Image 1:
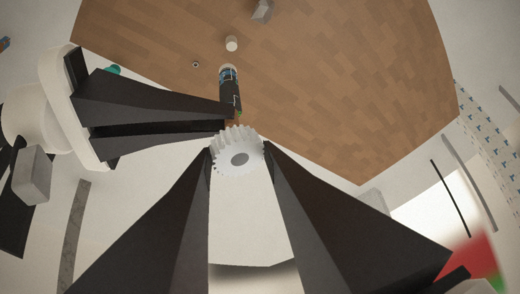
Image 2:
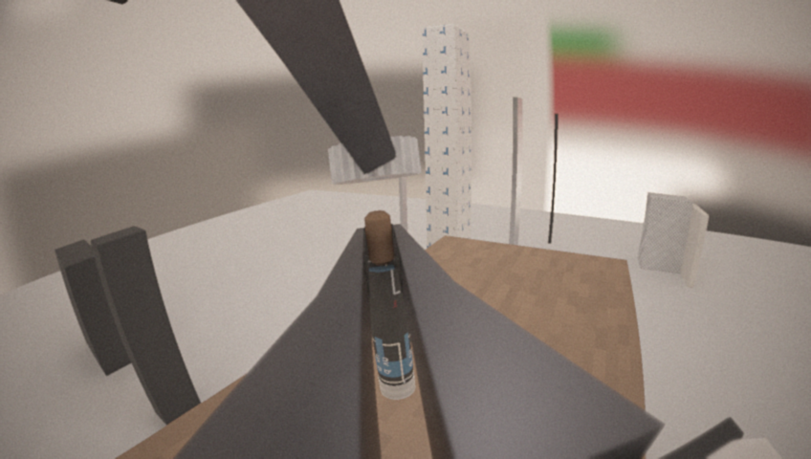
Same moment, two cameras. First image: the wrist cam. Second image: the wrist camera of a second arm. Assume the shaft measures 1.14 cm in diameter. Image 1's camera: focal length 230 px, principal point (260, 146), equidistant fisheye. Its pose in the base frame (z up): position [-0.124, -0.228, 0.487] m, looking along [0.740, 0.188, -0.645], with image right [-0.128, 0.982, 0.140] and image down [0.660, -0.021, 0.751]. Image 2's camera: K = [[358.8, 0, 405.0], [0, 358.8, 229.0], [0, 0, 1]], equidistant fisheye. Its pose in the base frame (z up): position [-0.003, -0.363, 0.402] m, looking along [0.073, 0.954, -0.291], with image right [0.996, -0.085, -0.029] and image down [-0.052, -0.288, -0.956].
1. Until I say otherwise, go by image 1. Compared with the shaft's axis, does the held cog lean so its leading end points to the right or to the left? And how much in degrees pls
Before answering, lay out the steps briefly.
Leading end at (234, 145)
10 mm back along its center line: (238, 155)
If it were straight, that would be at (235, 155)
The difference has a component of 3.0 px to the right
At about 1.48 px/mm, that's 3.0 / 1.48 = 2.0 mm
Its back end leans asin(2.0 / 10) = 12° that way, so its leading end points to the left
=> left, 12°

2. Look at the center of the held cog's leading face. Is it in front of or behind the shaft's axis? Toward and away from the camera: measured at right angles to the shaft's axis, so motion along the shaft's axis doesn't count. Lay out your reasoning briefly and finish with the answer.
Image 1: leading end at (234, 145), shaft at (232, 130)
Image 2: leading end at (376, 178), shaft at (376, 212)
Let g be the gap along the axis, d the offset away from image 1's camera, and s the offset to the right in image 1
s ≈ 0.1 mm
In image 1 it looks 10.5 mm out along the axis: 0.66 g + 0.75 d = 10.5
In image 2 it looks 13.8 mm out along the axis: 0.97 g + 0.02 d + 0.24 s = 13.8
Solving: g = 14.2 mm, d = 1.5 mm
=> behind
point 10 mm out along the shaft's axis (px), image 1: (233, 139)
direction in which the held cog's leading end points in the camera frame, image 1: [-0.34, -0.68, 0.65]
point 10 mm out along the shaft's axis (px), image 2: (374, 189)
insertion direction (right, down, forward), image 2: [0.08, 0.95, 0.29]
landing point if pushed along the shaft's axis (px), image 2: (380, 211)
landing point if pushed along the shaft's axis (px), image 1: (232, 131)

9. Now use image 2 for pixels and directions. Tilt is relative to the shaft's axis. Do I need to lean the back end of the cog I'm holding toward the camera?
Yes.

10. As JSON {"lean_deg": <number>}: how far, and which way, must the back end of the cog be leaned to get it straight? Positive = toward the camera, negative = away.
{"lean_deg": 12}
